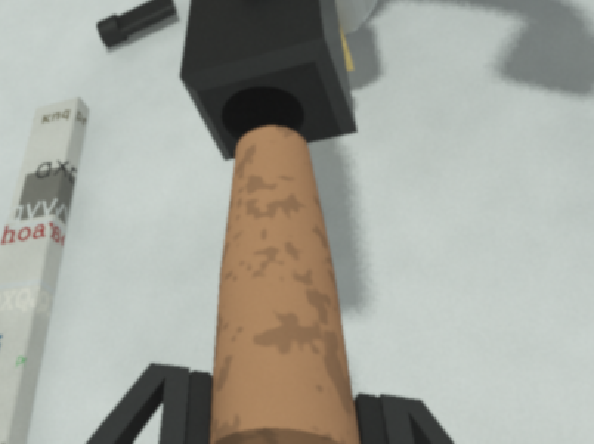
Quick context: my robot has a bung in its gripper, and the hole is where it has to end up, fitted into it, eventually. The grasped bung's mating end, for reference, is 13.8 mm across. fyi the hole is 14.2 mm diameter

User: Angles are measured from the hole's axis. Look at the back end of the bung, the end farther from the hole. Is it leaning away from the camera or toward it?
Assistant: Toward it
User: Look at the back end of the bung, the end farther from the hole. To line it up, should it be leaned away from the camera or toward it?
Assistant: Away
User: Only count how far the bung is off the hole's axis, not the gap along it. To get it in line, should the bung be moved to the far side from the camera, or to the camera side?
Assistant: To the far side from the camera, 5.9 mm.
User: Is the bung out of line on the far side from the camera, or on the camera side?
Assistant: On the camera side, 5.9 mm.
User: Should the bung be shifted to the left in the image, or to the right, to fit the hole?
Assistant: It should be shifted to the left.
